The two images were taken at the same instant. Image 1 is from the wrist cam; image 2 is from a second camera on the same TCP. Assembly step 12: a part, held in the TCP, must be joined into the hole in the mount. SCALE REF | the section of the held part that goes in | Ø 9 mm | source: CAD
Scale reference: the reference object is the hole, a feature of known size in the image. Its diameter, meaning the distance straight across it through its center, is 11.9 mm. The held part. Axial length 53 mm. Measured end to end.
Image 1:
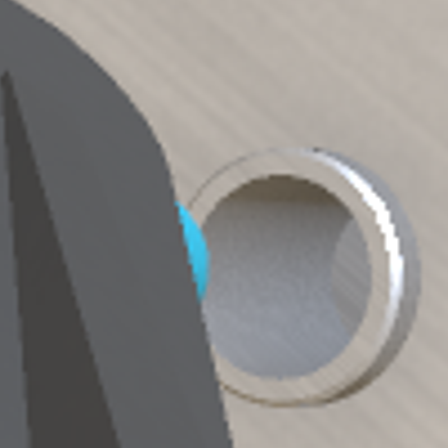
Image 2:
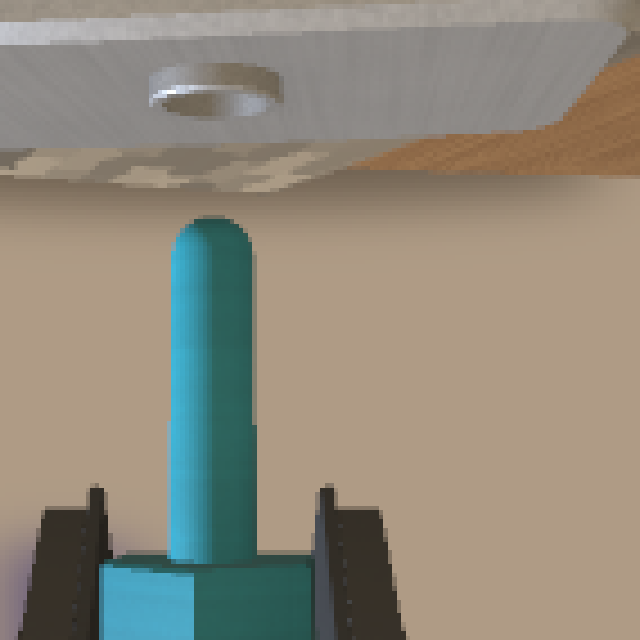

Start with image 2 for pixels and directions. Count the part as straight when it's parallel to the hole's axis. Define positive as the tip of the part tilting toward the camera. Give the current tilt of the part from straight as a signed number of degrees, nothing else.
-6

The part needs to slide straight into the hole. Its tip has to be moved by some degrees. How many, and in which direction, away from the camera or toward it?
6 degrees, toward the camera.

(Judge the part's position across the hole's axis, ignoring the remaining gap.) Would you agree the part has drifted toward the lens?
No
